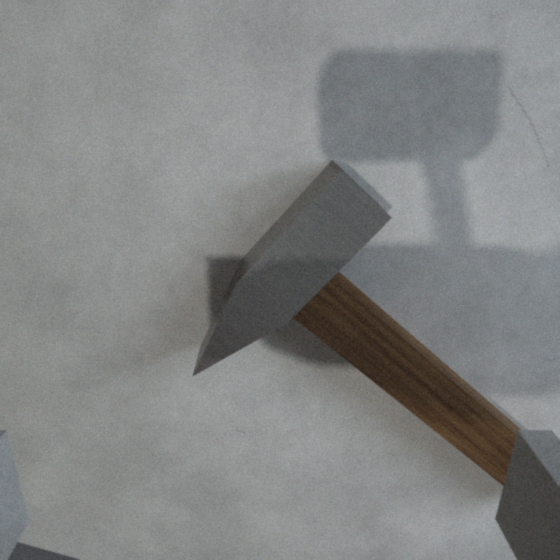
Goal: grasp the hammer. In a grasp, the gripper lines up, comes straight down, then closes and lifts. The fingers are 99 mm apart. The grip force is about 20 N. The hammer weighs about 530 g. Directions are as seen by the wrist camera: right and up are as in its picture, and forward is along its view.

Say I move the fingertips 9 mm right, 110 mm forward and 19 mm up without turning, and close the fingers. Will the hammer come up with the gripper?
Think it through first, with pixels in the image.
Open fingertips: (181, 326) and (405, 327)
Their height above the table: 17 mm
Way in: a finger hits the hammer at (408, 351).
Answer: No

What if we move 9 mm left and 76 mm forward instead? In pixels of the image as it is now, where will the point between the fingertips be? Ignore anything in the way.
(247, 386)

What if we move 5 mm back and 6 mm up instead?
(264, 450)

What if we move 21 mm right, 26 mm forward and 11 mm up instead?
(347, 389)
